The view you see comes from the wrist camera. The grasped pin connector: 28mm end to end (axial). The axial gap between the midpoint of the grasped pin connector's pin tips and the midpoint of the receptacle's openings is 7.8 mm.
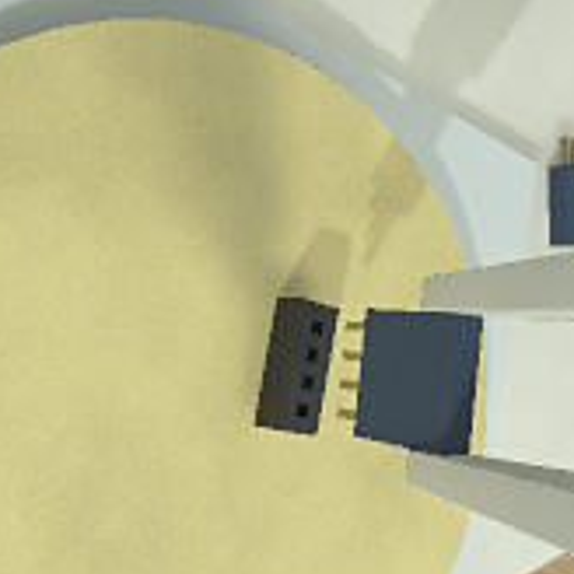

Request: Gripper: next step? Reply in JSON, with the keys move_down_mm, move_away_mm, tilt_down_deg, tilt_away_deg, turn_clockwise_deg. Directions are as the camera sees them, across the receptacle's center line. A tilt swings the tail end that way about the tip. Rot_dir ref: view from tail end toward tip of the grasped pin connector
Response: {"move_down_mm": 0.4, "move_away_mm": -1.3, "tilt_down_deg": -2, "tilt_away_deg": 0, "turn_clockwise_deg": 7}
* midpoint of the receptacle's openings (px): [311, 368]
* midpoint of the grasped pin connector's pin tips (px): [344, 369]
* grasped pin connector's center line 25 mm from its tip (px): [448, 383]
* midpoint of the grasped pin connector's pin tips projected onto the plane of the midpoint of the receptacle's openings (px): [317, 366]
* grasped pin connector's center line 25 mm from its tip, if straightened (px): [448, 379]
